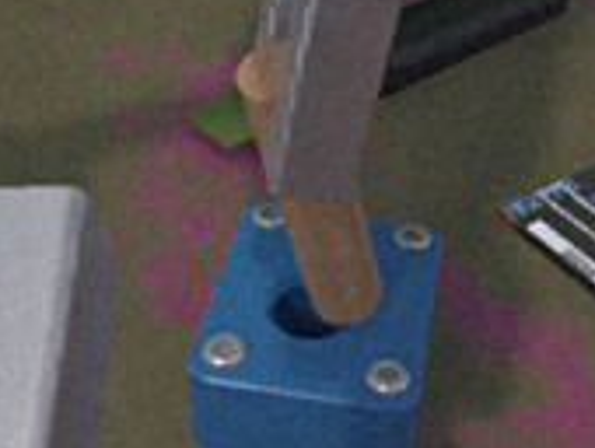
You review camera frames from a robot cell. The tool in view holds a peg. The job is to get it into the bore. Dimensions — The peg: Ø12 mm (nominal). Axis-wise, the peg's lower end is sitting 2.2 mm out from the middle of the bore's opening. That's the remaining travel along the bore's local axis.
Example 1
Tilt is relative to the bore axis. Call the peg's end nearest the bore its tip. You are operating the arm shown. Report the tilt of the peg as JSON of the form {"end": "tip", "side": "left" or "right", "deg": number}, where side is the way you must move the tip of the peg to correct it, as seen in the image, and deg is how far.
{"end": "tip", "side": "left", "deg": 13}
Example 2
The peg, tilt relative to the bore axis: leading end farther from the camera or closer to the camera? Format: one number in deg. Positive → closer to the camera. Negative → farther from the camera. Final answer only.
-10
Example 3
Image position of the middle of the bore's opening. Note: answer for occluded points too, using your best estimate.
(311, 305)
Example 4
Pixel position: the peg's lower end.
(346, 295)
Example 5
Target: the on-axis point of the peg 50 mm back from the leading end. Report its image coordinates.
(281, 70)
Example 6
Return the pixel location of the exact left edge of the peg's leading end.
(312, 297)
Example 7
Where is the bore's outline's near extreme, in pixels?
(308, 333)
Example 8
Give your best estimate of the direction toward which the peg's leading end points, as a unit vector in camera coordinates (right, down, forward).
[0.12, 0.59, 0.80]
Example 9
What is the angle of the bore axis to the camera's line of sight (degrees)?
45°
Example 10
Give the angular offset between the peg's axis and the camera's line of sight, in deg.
38°
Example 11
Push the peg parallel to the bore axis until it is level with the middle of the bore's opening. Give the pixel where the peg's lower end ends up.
(346, 304)
